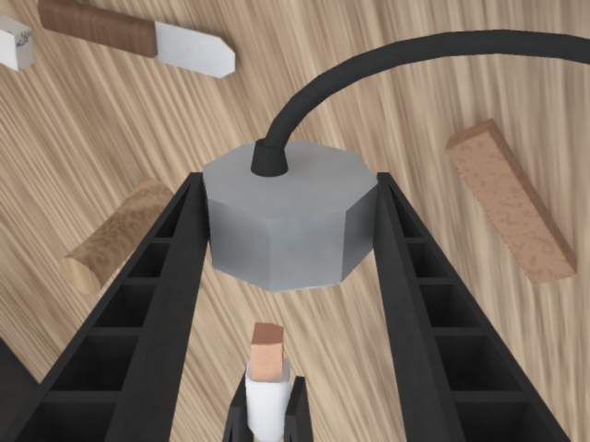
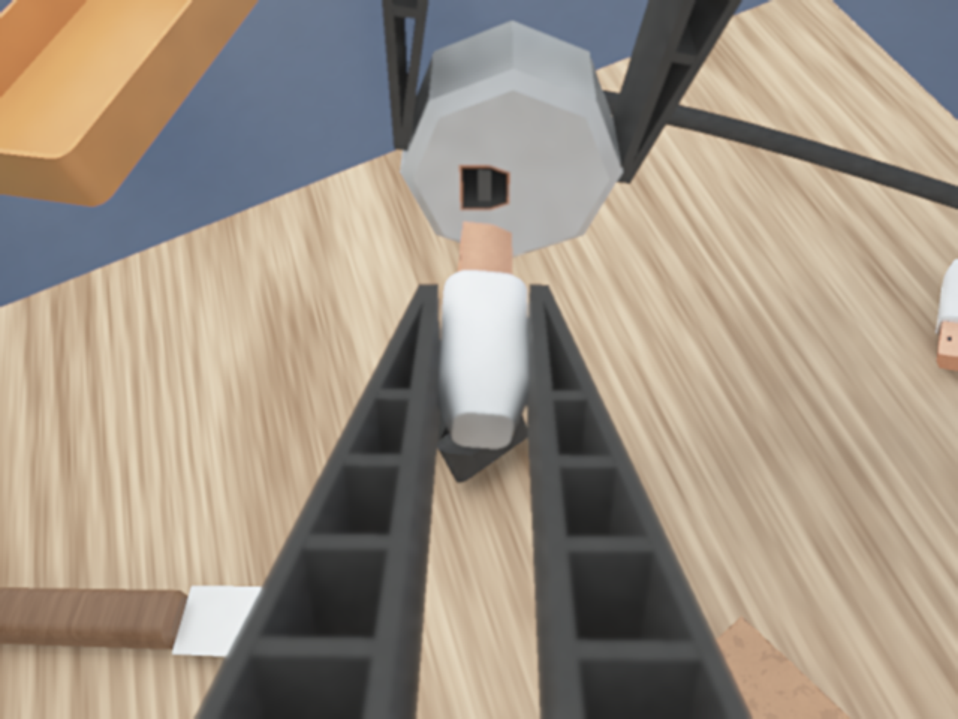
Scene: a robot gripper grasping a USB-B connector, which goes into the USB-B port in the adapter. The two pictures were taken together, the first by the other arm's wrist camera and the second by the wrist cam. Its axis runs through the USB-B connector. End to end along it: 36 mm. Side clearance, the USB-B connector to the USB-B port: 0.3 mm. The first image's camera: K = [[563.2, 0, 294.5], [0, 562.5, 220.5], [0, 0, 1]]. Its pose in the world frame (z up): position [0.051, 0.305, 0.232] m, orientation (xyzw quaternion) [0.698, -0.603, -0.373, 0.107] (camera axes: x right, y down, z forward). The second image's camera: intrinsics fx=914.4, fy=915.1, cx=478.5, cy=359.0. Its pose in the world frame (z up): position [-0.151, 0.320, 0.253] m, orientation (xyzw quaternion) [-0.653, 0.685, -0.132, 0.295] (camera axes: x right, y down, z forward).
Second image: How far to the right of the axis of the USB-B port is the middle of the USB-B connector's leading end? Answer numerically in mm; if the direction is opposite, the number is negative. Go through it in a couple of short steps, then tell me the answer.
Tip at x=485, y=244, USB-B port at x=484, y=188
Gap along the axis ≈ 22.7 mm
Pushed straight in, it lands at x=486, y=159
Its miss has a component of 1.2 px to the right
Scale that way ≈ 5.94 px/mm
Offset = 1.2 / 5.94 = 0.2 mm
Answer: 0.2
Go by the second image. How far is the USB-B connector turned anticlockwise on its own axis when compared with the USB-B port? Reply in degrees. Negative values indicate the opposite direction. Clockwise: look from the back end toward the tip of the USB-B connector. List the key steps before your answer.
Across its tip, its midline runs from x=460, y=242 to x=509, y=246
Matched to the USB-B port, that would run from x=460, y=244 to x=509, y=244
So it's rolled about 6° clockwise
Answer: -6
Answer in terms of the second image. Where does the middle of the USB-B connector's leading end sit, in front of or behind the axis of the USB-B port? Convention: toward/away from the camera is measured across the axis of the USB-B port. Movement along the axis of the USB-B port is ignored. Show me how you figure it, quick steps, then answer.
The second image: tip at x=485, y=244, USB-B port at x=484, y=188
The first image: tip at x=267, y=333, USB-B port at x=270, y=242
Let g be the gap along the axis, d the offset away from the second image's camera, and s the offset to the right in the second image
s ≈ 0.2 mm
In the second image it looks 8.2 mm out along the axis: 0.57 g + 0.82 d = 8.2
In the first image it looks 22.1 mm out along the axis: 0.84 g - 0.54 d + 0.11 s = 22.1
Solving: g = 22.6 mm, d = -5.7 mm
Answer: In front
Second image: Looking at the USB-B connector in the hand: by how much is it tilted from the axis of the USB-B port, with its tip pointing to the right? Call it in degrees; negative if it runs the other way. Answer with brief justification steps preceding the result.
Tip at x=485, y=244
30 mm back along its center line: x=482, y=393
If it were straight, that would be at x=482, y=393
The difference has a component of 0.0 px to the right
At about 7.97 px/mm, that's 0.0 / 7.97 = 0.0 mm
Its back end leans asin(0.0 / 30) = 0° that way
Answer: 0
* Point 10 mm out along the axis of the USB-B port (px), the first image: x=271, y=277
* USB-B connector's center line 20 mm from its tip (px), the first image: x=268, y=390
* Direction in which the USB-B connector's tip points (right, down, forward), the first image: [0.01, -0.86, -0.51]
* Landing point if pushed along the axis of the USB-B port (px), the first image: x=266, y=256
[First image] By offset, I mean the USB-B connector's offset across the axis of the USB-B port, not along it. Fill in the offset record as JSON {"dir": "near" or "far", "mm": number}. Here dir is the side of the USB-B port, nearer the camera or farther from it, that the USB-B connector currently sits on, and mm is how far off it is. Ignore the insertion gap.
{"dir": "near", "mm": 5.6}
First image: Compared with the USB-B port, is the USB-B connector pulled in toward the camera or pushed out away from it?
Pulled in
